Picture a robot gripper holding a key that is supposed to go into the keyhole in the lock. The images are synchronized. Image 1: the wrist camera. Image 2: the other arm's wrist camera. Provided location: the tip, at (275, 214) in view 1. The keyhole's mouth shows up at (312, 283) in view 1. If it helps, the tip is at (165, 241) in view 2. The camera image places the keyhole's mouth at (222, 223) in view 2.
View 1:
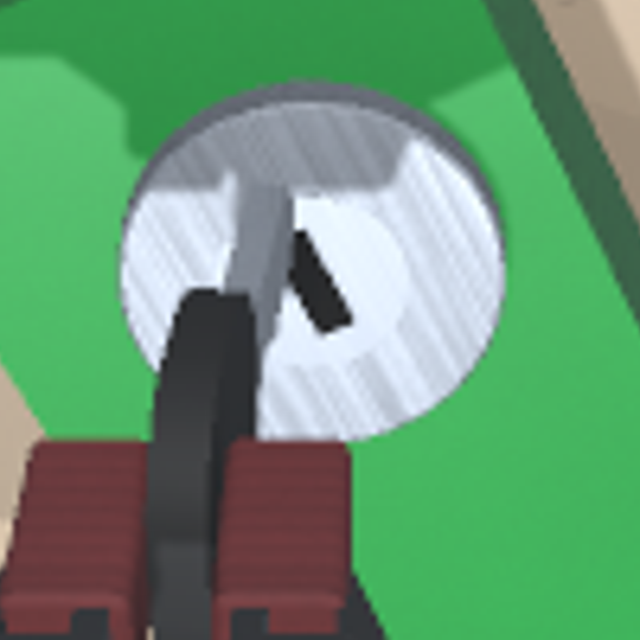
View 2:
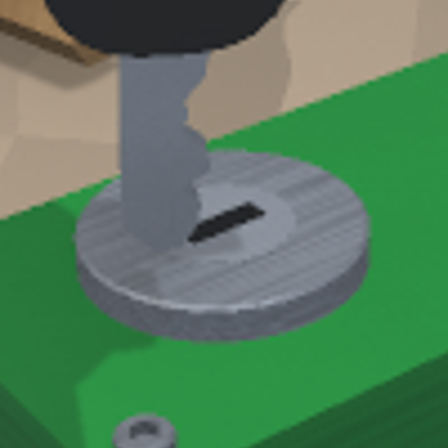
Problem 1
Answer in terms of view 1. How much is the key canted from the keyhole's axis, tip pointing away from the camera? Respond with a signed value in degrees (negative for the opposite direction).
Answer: -3
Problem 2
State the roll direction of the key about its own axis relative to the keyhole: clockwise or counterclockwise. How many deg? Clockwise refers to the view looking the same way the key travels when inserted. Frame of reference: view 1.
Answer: 25° clockwise
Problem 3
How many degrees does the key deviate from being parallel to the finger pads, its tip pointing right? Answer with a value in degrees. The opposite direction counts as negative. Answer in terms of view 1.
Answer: +5
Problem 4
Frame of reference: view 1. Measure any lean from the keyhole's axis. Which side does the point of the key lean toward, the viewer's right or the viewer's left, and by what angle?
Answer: The viewer's right, 6°
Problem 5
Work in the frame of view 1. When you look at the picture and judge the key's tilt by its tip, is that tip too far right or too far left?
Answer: The tip is too far right.
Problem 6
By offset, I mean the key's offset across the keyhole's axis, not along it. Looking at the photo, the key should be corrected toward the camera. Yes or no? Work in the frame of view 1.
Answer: No
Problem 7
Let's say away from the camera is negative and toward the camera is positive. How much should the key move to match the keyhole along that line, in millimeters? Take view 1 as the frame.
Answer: -5.8 mm
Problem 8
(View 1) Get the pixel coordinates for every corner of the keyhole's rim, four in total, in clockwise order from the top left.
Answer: (266, 243), (304, 227), (356, 321), (319, 337)
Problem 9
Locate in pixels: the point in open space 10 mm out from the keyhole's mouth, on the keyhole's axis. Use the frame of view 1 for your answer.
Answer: (311, 350)
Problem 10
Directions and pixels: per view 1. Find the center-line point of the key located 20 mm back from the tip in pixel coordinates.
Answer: (237, 363)
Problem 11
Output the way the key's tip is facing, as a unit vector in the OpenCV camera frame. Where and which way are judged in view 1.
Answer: [0.10, -0.59, 0.80]
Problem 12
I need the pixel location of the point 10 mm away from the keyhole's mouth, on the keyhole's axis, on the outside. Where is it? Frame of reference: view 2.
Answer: (217, 135)
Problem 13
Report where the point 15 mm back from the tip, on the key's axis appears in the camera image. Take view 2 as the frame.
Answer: (166, 114)
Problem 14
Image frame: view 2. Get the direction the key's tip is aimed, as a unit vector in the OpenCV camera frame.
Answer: [-0.05, 0.79, 0.62]
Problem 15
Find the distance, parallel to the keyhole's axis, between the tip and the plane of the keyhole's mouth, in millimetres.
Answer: 0.4 mm
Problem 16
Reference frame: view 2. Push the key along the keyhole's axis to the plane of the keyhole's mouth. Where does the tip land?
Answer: (166, 244)
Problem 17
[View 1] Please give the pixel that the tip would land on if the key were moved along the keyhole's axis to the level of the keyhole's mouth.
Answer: (275, 212)
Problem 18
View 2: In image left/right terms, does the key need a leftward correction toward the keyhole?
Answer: No
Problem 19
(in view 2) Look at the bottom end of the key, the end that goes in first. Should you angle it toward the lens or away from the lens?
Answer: toward
